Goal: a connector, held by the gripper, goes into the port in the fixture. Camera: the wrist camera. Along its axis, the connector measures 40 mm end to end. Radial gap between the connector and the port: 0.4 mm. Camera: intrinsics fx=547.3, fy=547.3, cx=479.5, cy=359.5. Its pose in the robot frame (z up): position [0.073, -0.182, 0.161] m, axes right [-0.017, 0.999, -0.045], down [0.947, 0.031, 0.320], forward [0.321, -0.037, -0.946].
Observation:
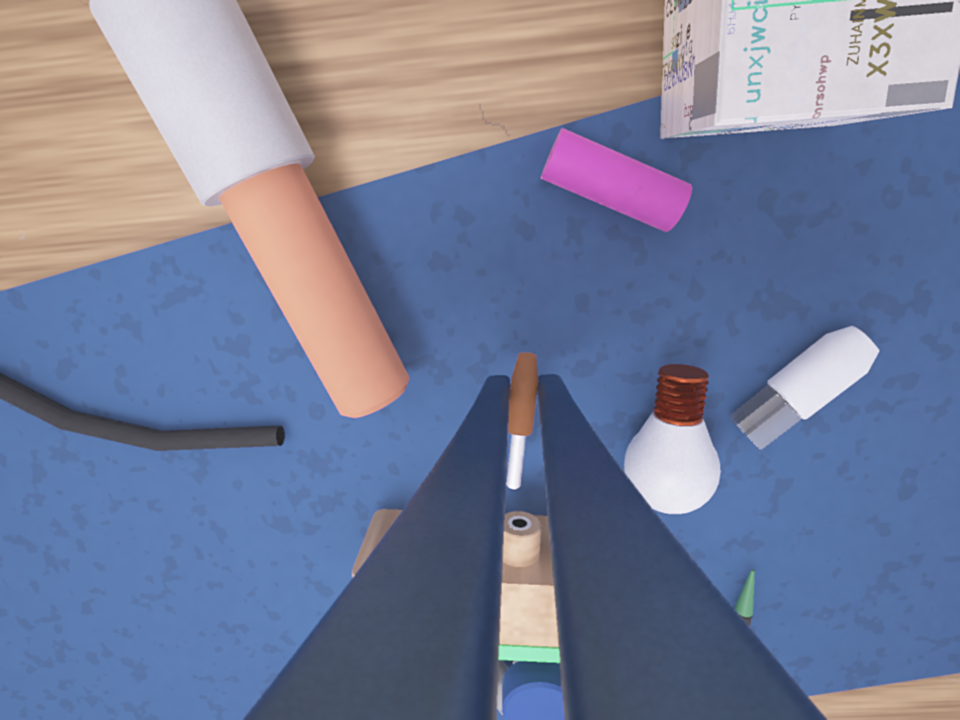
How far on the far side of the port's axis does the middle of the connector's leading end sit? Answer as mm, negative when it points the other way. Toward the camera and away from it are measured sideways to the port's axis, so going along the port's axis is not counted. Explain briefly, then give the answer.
Tip at [513, 486], port at [519, 523]
Gap along the axis ≈ 13.8 mm
Pushed straight in, it lands at [511, 526]
Its miss has a component of 4.1 px towards the camera
Scale that way ≈ 2.02 px/mm
Offset = 4.1 / 2.02 = 2.0 mm
Answer: -2.0
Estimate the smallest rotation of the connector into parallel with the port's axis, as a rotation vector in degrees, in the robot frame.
[0, 0, 3]
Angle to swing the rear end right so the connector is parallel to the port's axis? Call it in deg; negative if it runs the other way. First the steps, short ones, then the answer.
Tip at [513, 486]
30 mm back along its center line: [523, 390]
If it were straight, that would be at [517, 389]
The difference has a component of 6.3 px right
At about 3.69 px/mm, that's 6.3 / 3.69 = 1.7 mm
Its rear end leans asin(1.7 / 30) = 3° that way, so its tip points left
Answer: -3
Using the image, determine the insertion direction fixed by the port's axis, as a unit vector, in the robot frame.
[1.00, 0.00, 0.00]
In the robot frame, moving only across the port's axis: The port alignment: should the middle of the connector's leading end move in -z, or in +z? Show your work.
Move right ≈ 2.4 mm, along [0.00, 1.00, 0.04]
Move away from the camera ≈ 2.0 mm, along [0.00, 0.04, -1.00]
z: 2.4 × 0.04 + 2.0 × -1.0 = -1.9 mm
Answer: -z
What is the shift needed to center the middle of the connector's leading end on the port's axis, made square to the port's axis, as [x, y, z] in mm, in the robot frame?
[0.0, 2.5, -1.9]
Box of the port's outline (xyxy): [511, 518, 527, 528]
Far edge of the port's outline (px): [519, 518]
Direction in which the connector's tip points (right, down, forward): [-0.07, 0.94, 0.32]
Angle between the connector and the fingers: 90°
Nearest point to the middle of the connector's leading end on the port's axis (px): [521, 483]
